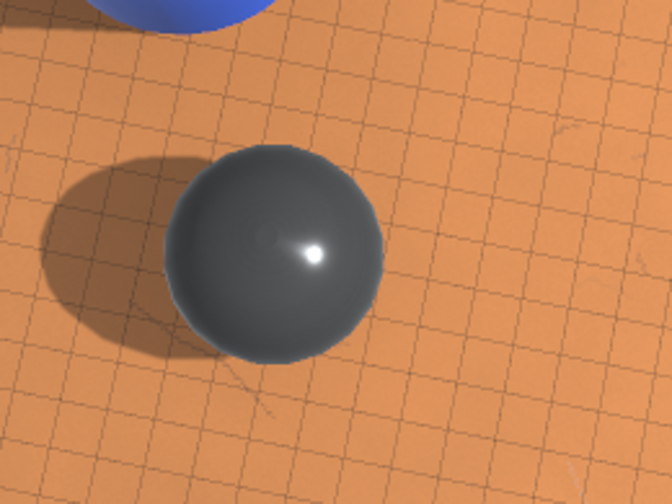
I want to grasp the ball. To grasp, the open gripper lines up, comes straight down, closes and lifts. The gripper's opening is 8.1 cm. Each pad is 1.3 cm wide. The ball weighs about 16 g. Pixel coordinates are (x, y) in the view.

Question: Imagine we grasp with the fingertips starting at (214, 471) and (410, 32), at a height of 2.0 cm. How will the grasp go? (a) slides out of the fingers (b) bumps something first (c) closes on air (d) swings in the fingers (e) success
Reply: e
